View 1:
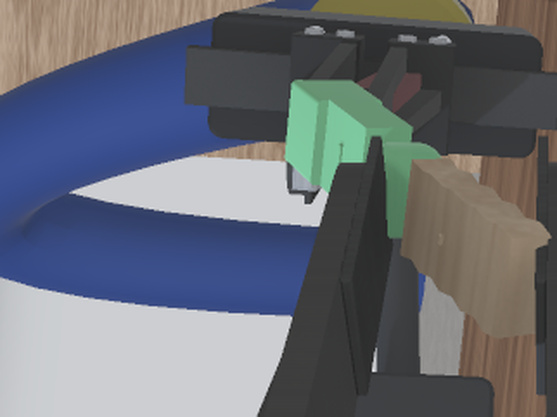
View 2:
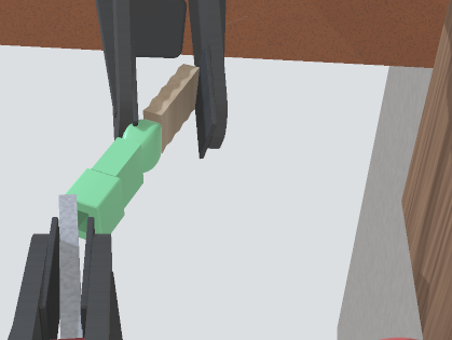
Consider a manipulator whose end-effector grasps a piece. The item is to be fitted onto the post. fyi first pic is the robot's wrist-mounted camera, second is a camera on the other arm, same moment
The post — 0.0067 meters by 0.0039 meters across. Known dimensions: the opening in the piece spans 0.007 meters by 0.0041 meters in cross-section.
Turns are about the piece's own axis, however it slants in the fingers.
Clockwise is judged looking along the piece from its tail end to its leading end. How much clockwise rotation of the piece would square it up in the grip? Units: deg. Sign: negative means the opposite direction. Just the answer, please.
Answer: -10
